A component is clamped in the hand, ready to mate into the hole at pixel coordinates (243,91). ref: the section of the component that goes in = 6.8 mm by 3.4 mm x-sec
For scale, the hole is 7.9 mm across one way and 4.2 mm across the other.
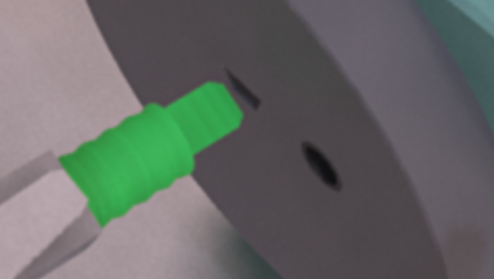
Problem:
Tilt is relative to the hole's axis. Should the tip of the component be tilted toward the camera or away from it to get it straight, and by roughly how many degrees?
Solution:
Toward the camera, 9.0°
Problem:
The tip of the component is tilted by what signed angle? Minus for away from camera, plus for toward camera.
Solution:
-9.0°
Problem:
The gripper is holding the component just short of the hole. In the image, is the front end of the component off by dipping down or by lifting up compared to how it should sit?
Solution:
down
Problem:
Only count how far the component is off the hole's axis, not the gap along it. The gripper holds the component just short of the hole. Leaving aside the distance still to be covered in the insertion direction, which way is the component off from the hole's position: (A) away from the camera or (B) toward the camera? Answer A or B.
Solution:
B
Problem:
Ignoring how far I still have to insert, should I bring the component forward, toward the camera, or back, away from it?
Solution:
I should bring it back.
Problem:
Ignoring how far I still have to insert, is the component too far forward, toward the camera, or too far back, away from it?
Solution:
It's too far forward.
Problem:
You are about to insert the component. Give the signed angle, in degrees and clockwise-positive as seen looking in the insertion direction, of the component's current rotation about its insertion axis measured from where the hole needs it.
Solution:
+23.9°
